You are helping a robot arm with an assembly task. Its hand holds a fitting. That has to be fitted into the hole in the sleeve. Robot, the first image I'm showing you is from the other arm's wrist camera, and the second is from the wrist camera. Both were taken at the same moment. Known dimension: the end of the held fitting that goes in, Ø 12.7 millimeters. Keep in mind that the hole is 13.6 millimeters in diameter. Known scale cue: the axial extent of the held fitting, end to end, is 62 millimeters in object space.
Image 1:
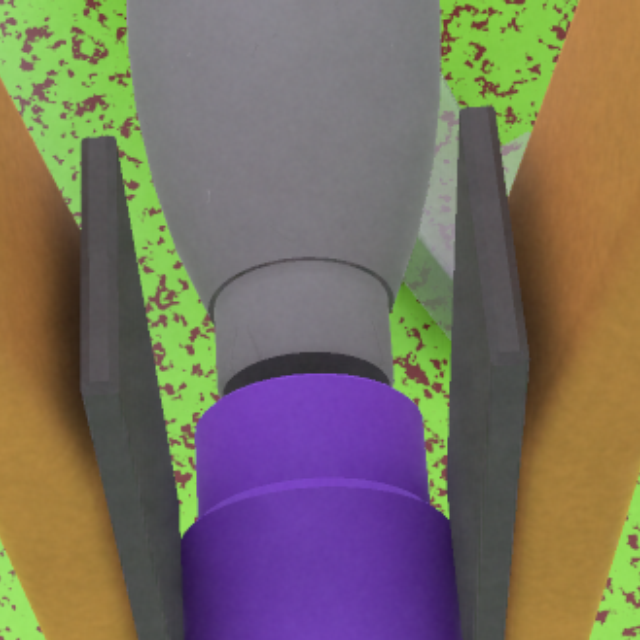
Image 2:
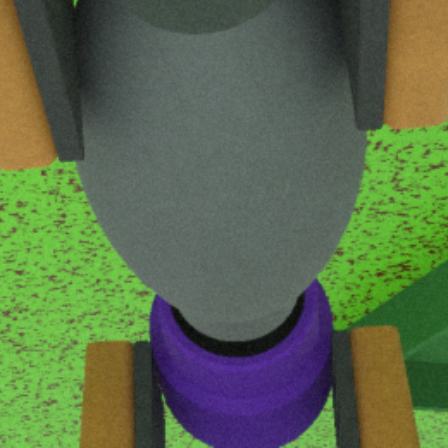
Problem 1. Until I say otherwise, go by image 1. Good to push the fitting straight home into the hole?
Yes. It's lined up and straight, so push it straight in.
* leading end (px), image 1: (306, 393)
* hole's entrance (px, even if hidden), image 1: (308, 425)
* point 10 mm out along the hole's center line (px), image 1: (300, 303)
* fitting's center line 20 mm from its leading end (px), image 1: (291, 159)
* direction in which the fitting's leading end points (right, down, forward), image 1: [0.03, 0.91, -0.42]
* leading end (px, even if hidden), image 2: (235, 282)
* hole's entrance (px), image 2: (236, 292)
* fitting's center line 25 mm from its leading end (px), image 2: (223, 175)
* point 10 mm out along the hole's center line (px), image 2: (232, 253)
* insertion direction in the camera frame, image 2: [0.12, 0.51, 0.85]
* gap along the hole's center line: 2.6 mm
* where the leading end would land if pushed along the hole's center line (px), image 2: (236, 292)
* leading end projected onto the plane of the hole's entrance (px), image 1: (308, 425)
